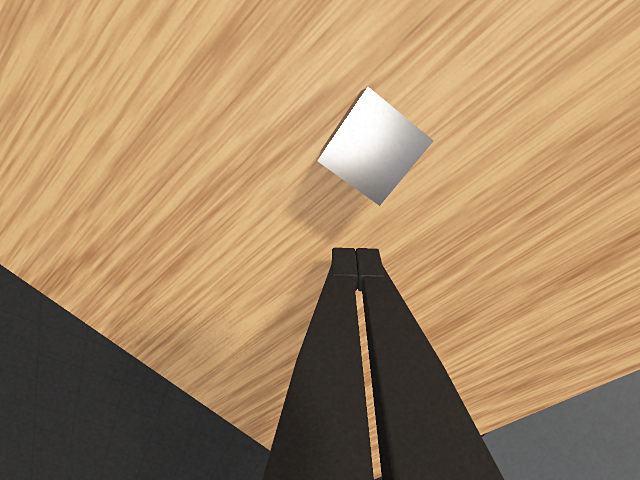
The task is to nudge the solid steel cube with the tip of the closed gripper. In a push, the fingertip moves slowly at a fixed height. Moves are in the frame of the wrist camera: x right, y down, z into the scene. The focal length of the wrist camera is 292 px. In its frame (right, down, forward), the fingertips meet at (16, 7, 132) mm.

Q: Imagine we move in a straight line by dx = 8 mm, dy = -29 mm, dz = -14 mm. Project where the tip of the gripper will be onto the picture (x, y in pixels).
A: (379, 184)

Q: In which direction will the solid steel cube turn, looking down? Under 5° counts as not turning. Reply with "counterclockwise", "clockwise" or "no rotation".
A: counterclockwise

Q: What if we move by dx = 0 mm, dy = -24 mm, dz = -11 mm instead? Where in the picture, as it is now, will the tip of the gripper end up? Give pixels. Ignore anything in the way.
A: (358, 197)

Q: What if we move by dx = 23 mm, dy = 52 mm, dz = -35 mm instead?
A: (436, 417)
